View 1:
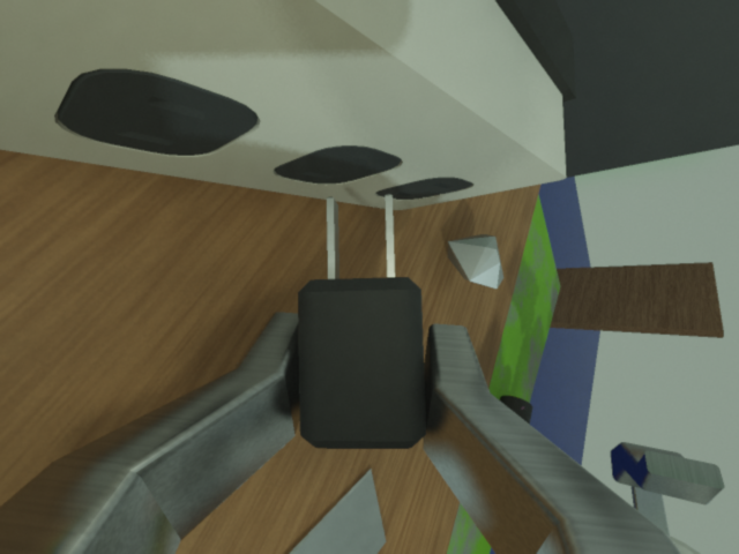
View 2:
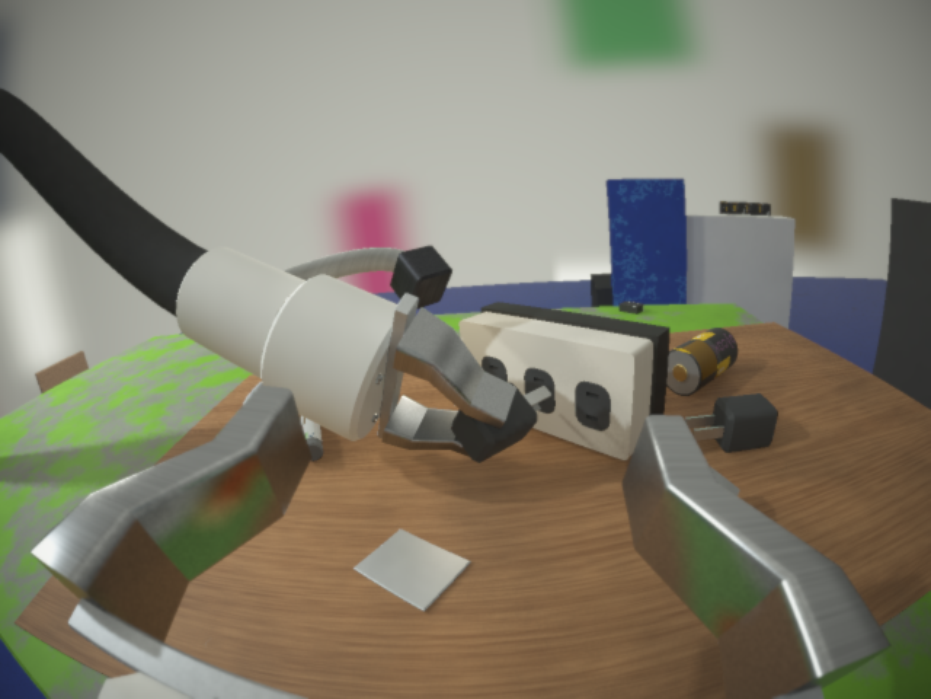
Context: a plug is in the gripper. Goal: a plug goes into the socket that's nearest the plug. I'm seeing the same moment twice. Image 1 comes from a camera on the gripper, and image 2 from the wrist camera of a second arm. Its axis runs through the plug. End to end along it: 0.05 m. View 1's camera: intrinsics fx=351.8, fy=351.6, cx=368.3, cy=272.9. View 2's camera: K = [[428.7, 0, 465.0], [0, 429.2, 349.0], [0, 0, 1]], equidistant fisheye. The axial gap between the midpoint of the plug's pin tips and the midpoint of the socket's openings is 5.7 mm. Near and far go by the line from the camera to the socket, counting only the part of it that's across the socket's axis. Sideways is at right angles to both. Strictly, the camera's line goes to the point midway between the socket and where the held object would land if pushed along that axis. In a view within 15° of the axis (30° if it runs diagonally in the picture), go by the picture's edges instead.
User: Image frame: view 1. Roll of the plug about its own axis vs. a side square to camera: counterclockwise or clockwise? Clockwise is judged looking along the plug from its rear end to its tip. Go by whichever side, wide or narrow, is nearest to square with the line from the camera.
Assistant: counterclockwise
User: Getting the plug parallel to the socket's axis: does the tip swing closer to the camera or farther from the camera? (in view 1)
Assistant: closer
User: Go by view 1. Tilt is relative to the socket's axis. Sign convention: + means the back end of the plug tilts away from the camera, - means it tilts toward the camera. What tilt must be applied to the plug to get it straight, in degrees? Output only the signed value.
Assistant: +4
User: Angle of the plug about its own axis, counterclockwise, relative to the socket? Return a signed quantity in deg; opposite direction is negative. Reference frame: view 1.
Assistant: -37
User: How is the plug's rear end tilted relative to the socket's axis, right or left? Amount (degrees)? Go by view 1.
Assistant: 2° left
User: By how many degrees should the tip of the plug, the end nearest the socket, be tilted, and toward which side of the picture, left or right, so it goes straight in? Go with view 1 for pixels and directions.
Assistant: 2° to the left
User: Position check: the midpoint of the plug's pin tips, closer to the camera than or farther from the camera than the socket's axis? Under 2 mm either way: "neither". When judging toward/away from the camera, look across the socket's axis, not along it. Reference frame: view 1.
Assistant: farther
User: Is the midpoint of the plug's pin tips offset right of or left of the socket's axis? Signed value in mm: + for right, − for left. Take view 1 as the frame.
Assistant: 4.7
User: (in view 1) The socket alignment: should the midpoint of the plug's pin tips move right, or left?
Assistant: left
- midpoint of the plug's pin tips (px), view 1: [360, 198]
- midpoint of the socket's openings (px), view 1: [337, 168]
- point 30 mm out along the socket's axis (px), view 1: [345, 310]
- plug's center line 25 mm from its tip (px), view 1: [363, 310]
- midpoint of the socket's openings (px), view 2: [539, 391]
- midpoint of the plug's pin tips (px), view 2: [542, 397]
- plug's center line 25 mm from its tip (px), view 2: [508, 415]
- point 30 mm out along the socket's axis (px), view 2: [502, 413]
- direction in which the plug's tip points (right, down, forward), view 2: [0.77, -0.27, 0.57]
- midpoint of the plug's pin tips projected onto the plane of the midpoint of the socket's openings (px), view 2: [549, 393]
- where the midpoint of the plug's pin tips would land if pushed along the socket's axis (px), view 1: [359, 173]
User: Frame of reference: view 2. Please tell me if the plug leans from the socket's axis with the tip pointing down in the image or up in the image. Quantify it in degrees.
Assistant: 3° down
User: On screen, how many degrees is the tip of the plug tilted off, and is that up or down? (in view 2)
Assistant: 3°, down
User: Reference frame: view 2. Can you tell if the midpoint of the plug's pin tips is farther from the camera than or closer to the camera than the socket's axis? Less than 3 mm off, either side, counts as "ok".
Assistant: closer
